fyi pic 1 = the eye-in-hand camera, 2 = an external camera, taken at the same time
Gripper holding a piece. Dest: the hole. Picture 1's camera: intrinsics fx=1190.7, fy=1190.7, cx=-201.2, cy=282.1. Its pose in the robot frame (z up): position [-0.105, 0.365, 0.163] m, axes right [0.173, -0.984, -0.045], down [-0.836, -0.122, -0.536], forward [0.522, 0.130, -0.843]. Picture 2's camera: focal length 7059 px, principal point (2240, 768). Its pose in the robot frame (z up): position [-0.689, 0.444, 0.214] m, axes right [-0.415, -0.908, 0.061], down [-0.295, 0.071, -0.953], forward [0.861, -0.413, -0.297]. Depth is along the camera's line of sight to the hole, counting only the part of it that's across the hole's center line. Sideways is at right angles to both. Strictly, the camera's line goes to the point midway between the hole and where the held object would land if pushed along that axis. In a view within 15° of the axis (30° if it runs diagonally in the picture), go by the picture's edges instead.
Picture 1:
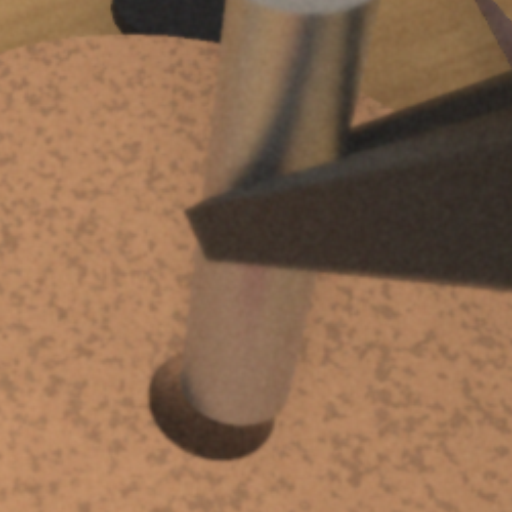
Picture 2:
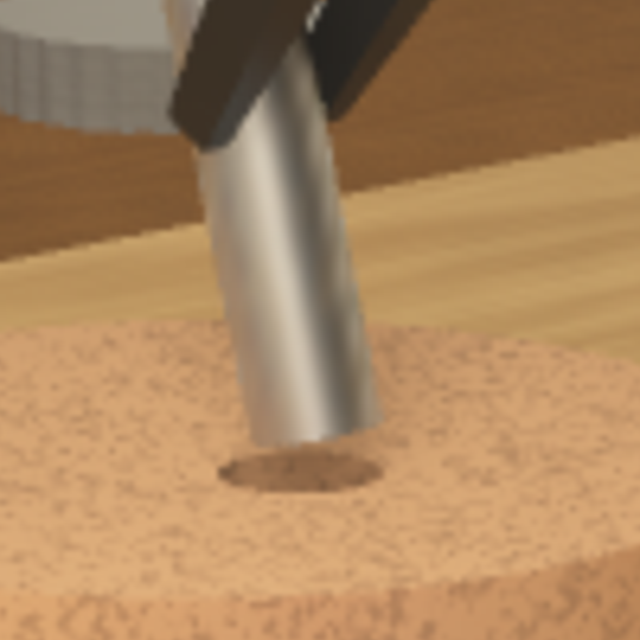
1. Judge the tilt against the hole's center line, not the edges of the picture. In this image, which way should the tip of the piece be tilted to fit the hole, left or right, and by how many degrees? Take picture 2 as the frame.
Left, 10 degrees
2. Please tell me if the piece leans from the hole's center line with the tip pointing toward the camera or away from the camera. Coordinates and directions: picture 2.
Toward
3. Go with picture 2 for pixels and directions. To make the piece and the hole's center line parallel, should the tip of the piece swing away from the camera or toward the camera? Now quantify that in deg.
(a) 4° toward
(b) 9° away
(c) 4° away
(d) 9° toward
b
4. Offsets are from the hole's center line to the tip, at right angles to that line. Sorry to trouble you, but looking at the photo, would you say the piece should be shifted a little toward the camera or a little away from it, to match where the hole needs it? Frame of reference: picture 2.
toward
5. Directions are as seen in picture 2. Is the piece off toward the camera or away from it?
away
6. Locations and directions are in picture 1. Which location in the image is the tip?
(234, 383)
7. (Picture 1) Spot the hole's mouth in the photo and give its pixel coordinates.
(211, 403)
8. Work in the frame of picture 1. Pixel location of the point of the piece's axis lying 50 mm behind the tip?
(295, 34)
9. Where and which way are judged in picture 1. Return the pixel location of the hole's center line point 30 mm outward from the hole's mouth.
(285, 269)
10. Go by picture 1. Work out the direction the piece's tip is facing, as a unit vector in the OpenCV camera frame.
[0.15, 0.68, 0.71]
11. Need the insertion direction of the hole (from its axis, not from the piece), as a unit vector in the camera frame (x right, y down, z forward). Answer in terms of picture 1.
[0.04, 0.54, 0.84]
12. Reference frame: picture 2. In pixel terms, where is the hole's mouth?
(300, 472)
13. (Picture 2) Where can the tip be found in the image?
(317, 433)
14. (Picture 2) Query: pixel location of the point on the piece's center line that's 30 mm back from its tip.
(255, 118)
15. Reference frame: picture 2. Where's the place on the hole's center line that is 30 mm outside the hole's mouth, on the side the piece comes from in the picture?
(294, 161)
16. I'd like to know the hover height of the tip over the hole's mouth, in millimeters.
3.4 mm
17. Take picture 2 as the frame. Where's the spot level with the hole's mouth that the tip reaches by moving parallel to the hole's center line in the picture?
(318, 468)
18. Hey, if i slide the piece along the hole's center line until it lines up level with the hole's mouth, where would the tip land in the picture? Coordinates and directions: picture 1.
(227, 395)
